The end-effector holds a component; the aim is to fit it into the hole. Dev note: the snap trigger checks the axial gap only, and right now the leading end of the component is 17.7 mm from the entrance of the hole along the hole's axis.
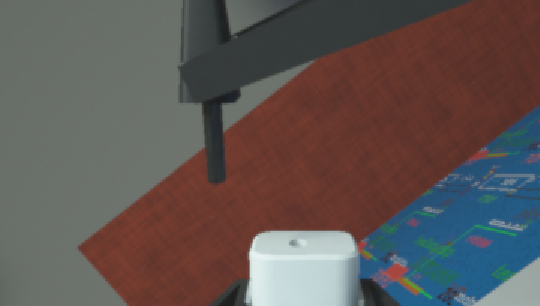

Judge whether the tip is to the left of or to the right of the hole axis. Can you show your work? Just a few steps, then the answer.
Tip at (217, 179), hole at (298, 242)
Gap along the axis ≈ 17.7 mm
Pushed straight in, it lands at (221, 248)
Its miss has a component of 77.1 px left
Scale that way ≈ 3.78 px/mm
Offset = 77.1 / 3.78 = 20.4 mm
Final answer: left
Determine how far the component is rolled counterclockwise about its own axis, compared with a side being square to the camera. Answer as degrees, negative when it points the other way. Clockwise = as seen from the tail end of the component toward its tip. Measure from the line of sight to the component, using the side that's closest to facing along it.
-9
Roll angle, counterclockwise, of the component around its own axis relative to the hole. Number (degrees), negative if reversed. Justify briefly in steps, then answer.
Across its tip, its midline runs from (208, 179) to (225, 179)
Matched to the hole, that would run from (208, 179) to (225, 179)
So it's rolled about 0°
Final answer: 0
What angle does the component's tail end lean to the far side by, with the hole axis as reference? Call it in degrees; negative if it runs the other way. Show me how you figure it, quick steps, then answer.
If it were straight, the component would be seen about 82° from end-on
It's seen about 76° from end-on
Its tail end leans 82 - 76 = 6° to the near side, so its tip points to the far side
Final answer: -6
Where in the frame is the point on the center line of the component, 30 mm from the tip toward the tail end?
(208, 47)
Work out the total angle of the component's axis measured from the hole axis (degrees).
5°
